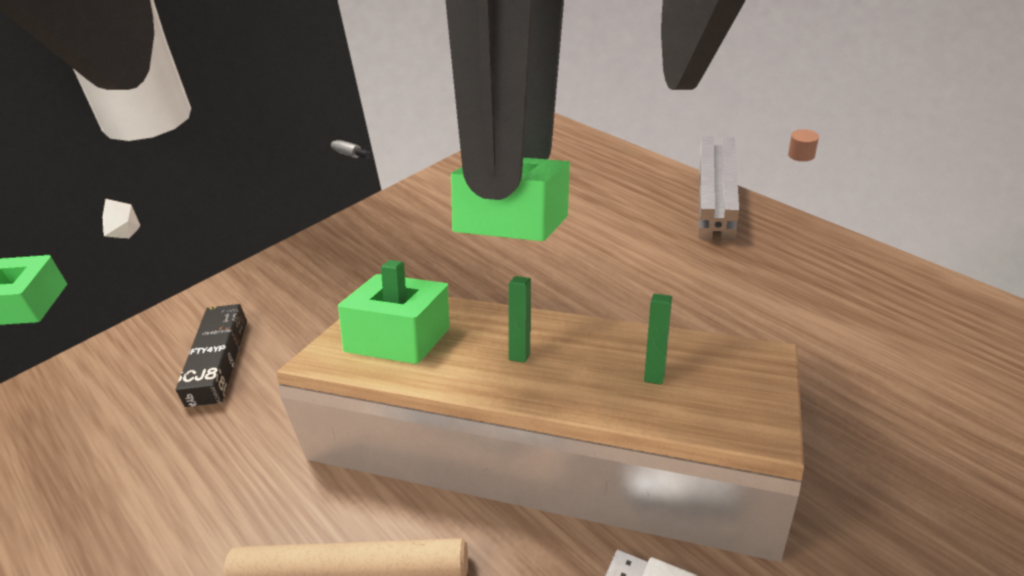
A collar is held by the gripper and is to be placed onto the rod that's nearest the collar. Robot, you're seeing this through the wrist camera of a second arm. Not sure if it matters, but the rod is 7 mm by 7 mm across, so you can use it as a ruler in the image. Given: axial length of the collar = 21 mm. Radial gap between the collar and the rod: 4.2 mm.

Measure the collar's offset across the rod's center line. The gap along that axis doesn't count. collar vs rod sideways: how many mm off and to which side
3 mm, left

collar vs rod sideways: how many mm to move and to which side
3 mm, right

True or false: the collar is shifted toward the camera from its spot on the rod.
True

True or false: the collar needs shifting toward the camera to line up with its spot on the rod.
False

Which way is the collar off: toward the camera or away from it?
Toward the camera, 4 mm.

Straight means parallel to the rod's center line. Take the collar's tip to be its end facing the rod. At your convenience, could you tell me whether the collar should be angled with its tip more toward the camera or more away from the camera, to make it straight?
Away

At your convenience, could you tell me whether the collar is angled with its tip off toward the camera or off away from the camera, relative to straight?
Toward
